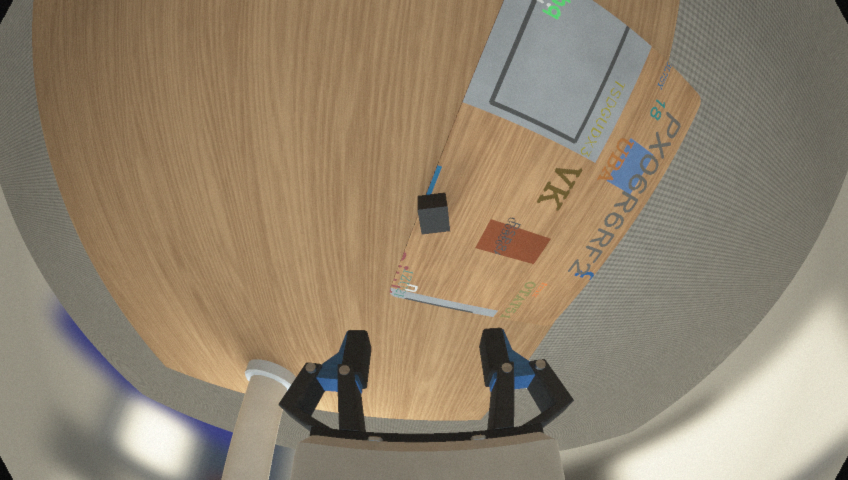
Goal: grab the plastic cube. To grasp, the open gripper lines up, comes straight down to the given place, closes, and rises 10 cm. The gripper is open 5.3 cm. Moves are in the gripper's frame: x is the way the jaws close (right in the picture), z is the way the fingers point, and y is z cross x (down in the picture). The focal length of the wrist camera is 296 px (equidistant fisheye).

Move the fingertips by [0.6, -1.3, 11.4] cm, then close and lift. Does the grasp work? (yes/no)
yes

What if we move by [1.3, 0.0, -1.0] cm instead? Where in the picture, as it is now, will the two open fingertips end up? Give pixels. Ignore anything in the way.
[395, 358] and [510, 353]

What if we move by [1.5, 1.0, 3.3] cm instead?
[404, 301] and [495, 299]
